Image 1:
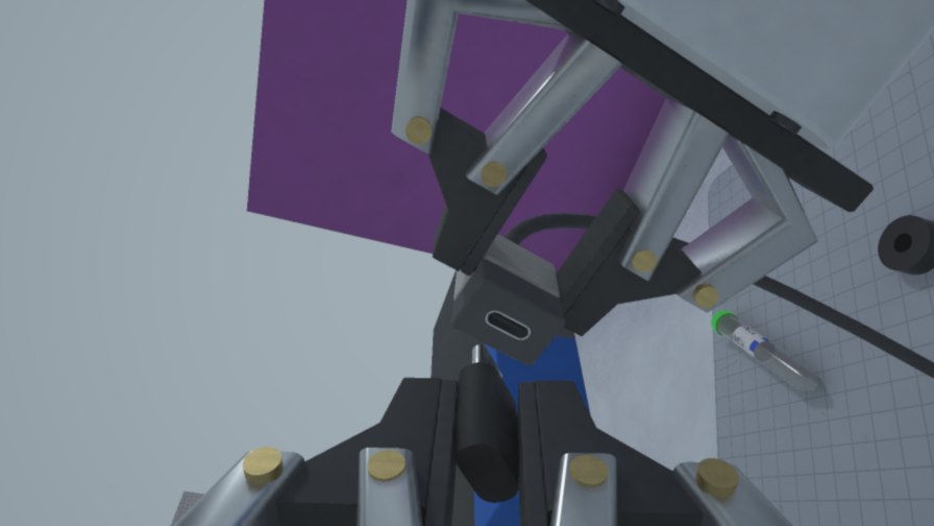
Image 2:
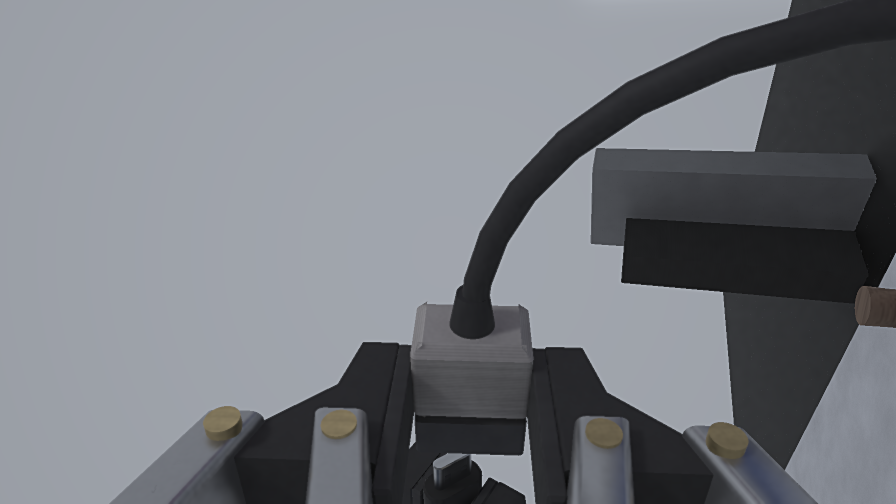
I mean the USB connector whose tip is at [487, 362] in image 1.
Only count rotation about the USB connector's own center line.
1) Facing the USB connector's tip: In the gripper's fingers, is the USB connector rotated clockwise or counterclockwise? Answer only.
Clockwise

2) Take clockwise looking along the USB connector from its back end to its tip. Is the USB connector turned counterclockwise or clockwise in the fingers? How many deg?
Counterclockwise, 26°

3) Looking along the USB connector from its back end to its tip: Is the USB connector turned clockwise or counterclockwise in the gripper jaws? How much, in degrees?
Counterclockwise, 26°

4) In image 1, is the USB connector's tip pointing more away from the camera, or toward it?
Away

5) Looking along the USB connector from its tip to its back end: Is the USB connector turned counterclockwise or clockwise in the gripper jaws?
Clockwise
